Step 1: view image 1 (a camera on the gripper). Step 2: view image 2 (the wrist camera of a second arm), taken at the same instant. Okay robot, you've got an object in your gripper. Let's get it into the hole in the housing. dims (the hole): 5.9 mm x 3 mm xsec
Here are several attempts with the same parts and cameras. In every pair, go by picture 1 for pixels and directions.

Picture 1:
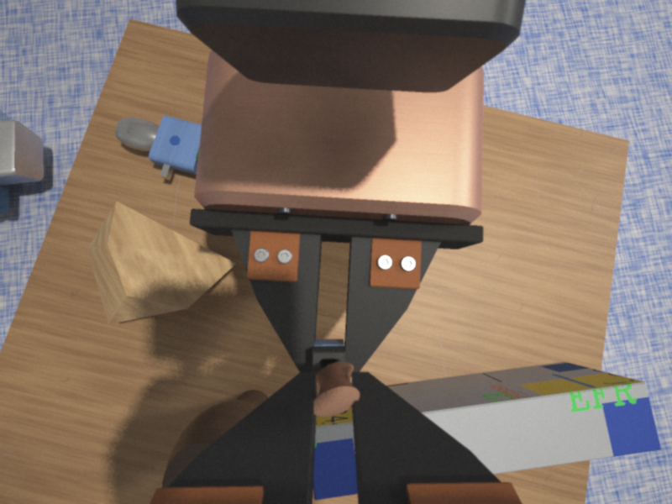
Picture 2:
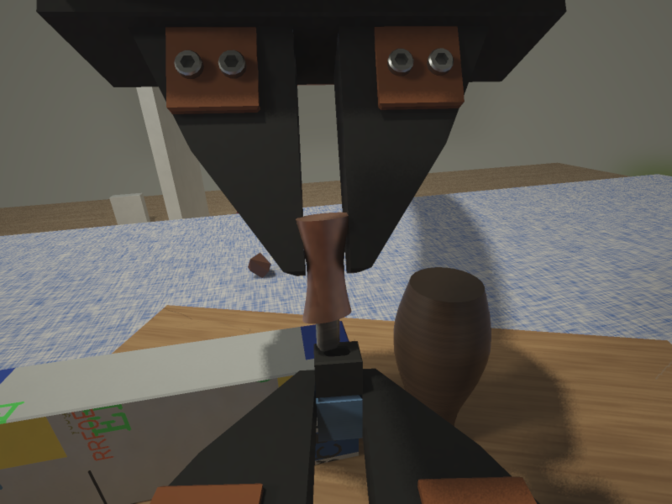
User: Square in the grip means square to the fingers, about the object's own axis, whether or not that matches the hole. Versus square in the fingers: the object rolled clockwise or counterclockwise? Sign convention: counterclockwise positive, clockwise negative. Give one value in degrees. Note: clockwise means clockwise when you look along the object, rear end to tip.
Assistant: 19
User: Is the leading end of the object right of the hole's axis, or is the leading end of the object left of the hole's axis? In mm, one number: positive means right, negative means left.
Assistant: 2
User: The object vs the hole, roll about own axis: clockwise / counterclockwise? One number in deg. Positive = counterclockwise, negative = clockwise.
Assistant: 19
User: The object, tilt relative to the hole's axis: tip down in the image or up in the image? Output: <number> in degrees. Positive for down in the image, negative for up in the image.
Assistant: 0
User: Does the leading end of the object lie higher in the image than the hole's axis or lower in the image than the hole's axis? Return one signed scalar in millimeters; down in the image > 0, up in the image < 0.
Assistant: 0
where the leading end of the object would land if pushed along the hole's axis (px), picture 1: (334, 365)
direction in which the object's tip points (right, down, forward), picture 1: [-0.01, 0.08, 1.00]

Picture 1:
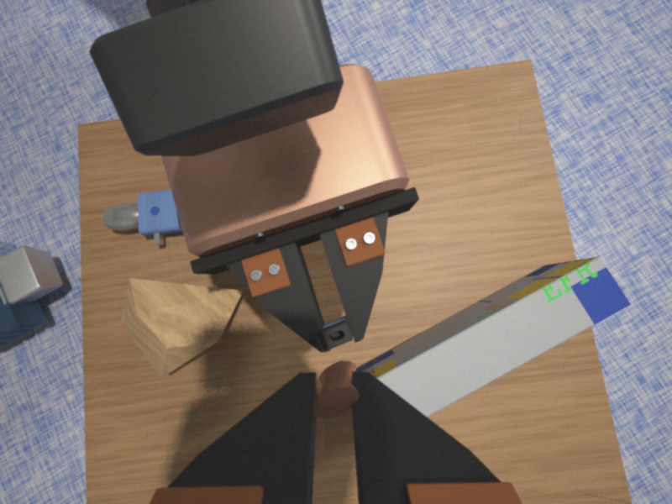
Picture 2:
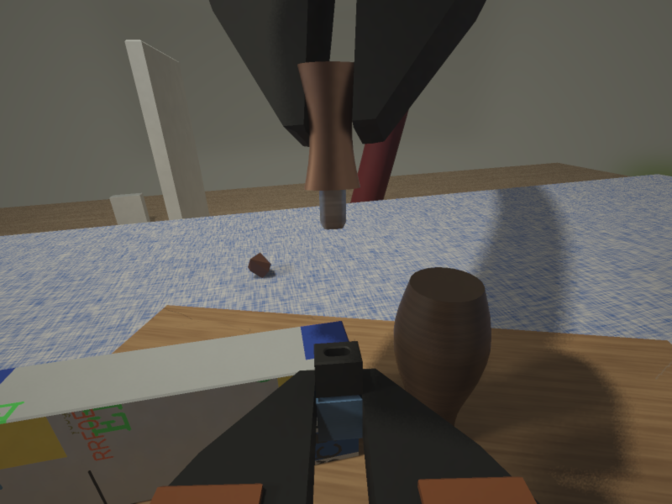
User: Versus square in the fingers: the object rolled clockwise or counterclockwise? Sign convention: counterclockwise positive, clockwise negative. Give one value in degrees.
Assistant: 22
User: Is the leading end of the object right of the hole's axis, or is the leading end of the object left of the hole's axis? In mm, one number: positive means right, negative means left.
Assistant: 1
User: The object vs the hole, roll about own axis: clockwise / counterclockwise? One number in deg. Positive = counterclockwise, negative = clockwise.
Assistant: 1
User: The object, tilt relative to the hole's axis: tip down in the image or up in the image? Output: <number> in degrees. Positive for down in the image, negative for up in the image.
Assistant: 0
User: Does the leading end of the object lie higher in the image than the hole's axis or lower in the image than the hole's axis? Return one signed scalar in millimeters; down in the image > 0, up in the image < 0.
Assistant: 4
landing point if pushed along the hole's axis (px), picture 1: (340, 345)
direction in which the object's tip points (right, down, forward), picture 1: [0.03, 0.06, 1.00]

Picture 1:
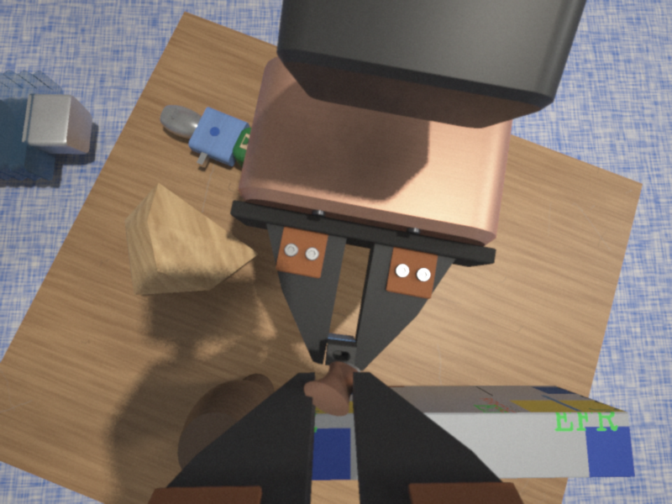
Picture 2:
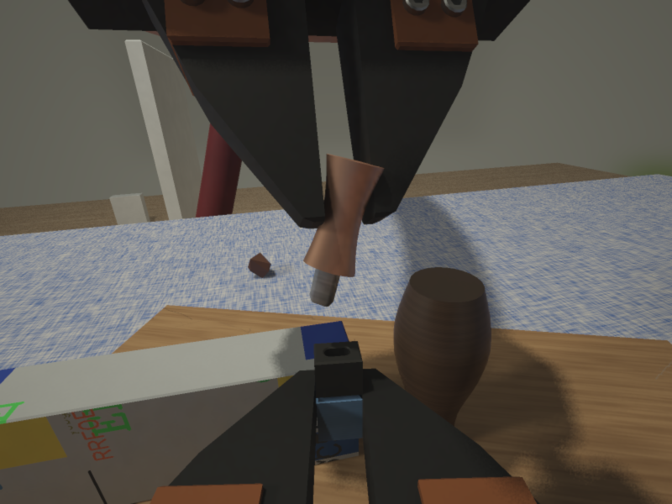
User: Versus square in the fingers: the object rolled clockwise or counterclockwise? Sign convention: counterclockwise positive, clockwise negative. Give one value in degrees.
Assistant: -27
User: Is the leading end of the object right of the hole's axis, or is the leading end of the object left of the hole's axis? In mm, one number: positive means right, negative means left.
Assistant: 3
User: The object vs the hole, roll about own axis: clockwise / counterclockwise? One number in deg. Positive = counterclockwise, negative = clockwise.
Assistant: -19
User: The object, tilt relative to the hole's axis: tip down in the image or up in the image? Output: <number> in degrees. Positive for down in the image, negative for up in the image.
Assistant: 2
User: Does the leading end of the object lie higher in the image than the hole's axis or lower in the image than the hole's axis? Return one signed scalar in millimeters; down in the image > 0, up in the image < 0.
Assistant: 1
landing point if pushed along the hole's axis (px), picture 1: (350, 358)
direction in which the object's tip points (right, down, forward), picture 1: [0.24, 0.11, 0.96]

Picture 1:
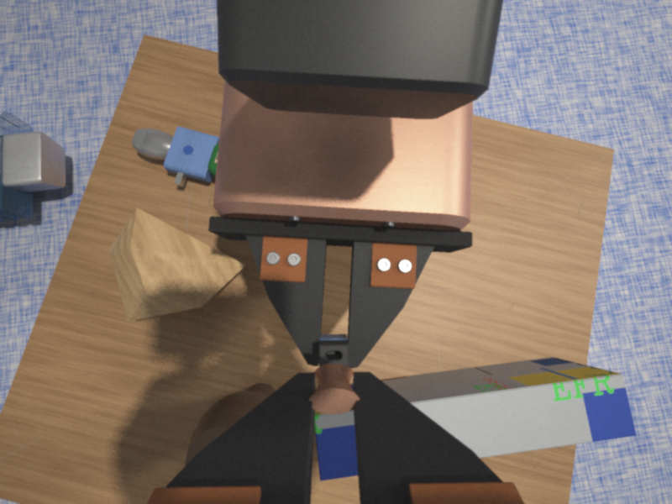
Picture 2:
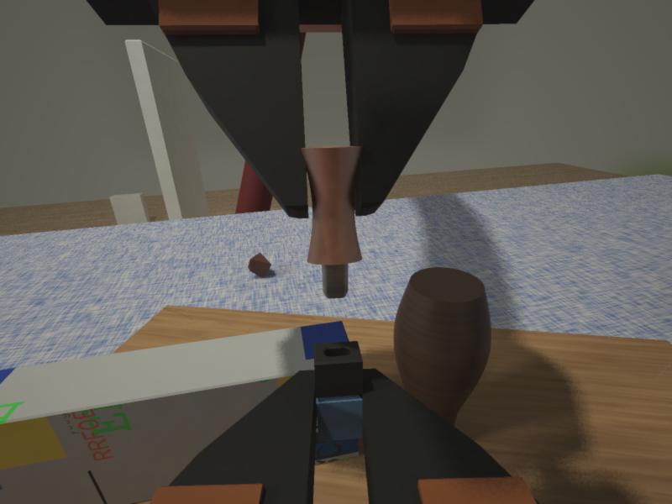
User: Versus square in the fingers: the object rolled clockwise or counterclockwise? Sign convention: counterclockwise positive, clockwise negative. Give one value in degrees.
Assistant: 0
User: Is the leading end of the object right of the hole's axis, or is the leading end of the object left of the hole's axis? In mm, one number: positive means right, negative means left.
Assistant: 0
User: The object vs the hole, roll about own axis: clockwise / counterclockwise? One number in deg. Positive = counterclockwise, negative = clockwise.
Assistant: 0
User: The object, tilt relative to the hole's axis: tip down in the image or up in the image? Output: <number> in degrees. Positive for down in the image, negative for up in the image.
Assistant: 0
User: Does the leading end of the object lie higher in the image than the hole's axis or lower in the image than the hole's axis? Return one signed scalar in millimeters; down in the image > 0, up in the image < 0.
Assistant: 0
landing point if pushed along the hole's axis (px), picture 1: (333, 355)
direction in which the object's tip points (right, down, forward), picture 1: [-0.01, 0.08, 1.00]

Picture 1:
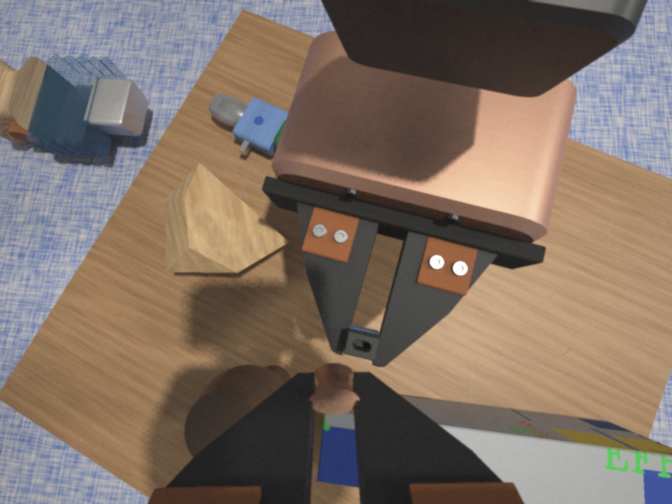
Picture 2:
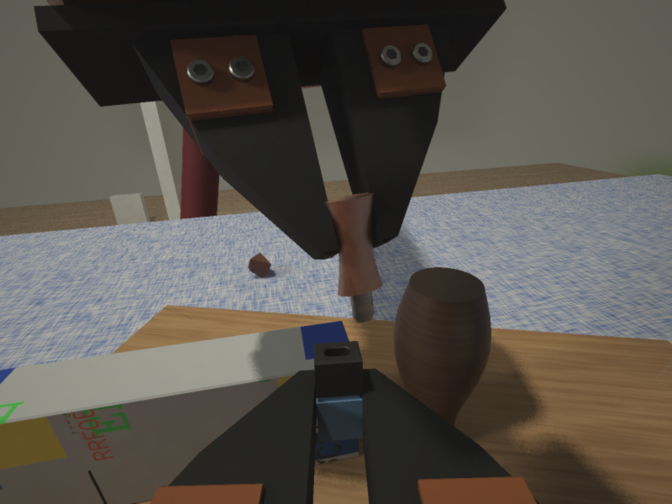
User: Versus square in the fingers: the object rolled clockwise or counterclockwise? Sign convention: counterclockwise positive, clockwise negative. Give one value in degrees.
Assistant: 0
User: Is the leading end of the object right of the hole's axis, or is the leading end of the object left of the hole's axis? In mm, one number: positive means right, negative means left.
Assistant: -9
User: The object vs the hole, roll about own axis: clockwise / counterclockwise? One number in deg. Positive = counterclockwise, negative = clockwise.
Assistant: 13
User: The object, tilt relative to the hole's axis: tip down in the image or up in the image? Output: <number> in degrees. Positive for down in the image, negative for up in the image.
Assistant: -3
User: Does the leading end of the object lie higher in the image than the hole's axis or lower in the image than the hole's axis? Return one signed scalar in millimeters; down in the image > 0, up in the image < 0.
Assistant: 6
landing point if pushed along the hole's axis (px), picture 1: (334, 363)
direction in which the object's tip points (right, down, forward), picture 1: [-0.01, 0.08, 1.00]

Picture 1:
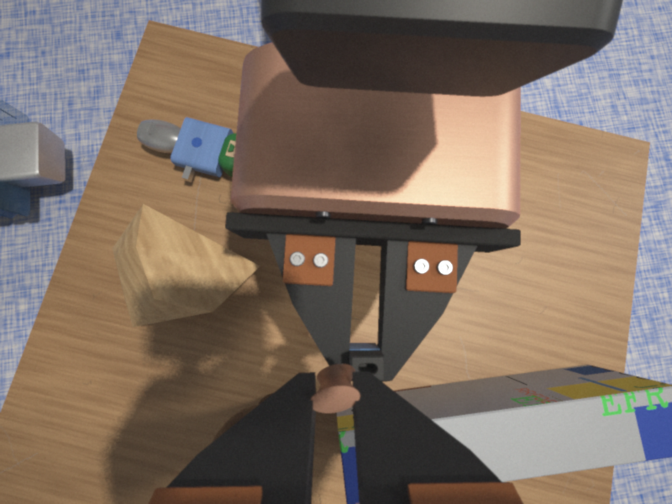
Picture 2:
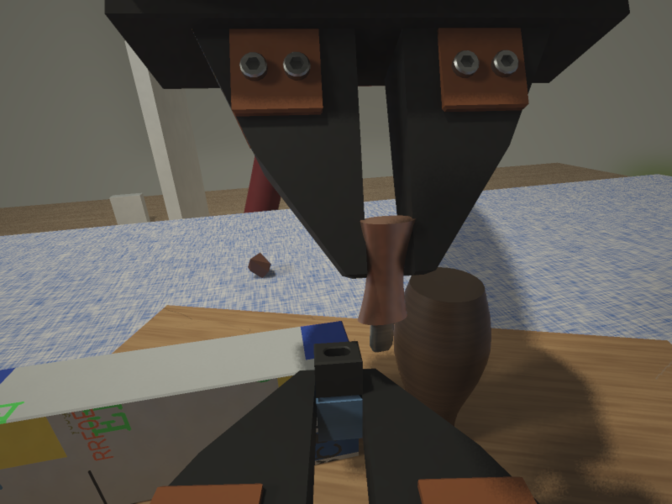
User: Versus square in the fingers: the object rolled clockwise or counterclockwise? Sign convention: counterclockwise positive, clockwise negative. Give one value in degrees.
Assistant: 10
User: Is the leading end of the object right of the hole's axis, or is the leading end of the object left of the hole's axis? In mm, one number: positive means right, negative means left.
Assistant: -10
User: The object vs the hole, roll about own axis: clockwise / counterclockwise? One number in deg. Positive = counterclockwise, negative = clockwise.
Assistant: 10
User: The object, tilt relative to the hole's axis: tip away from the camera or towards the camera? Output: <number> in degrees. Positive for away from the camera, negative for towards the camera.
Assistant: 2
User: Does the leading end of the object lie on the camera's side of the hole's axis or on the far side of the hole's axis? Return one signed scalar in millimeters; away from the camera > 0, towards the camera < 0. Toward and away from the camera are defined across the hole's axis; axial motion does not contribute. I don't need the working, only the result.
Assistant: -3
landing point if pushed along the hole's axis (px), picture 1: (336, 367)
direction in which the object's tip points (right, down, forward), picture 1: [0.01, 0.11, 0.99]
